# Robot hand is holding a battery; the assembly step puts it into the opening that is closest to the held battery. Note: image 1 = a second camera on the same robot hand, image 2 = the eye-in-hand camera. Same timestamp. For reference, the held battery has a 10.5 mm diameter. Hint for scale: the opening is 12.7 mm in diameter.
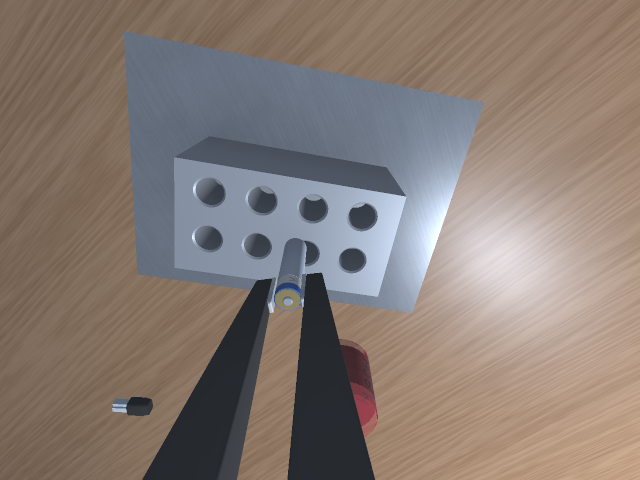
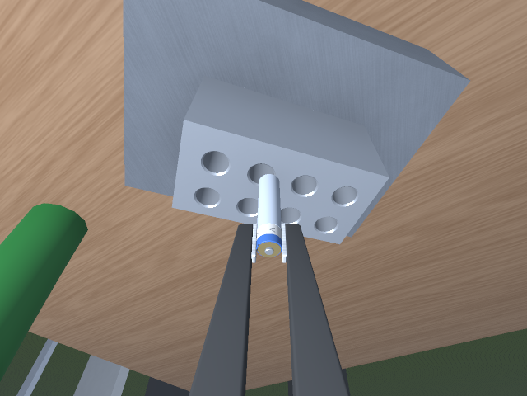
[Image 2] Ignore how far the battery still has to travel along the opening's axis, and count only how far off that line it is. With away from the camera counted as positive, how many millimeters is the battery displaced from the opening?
3.9 mm
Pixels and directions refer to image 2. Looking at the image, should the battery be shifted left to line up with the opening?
Yes
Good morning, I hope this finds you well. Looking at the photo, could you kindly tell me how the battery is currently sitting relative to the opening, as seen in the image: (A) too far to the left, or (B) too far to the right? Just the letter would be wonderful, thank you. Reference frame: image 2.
B
